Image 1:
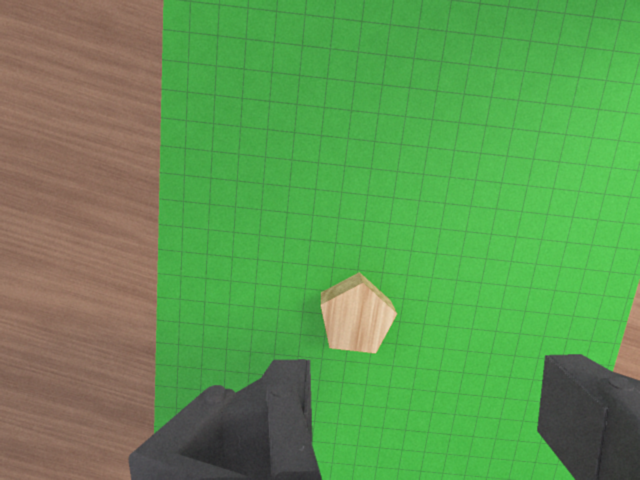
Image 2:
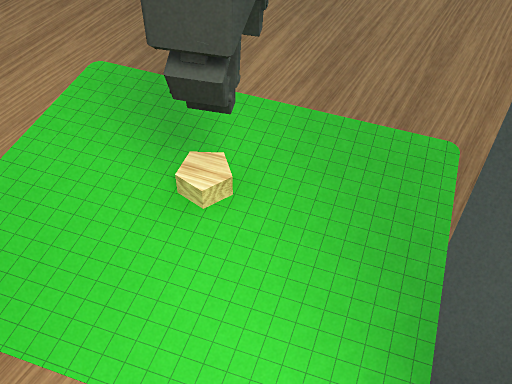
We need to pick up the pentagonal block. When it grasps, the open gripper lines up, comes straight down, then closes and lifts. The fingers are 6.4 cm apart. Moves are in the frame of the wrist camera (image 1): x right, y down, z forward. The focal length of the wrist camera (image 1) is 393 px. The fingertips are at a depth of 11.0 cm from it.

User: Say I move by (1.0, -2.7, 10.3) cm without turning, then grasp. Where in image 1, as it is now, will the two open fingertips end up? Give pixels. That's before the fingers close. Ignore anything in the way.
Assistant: (334, 271) and (452, 269)

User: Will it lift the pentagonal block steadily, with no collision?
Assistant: No
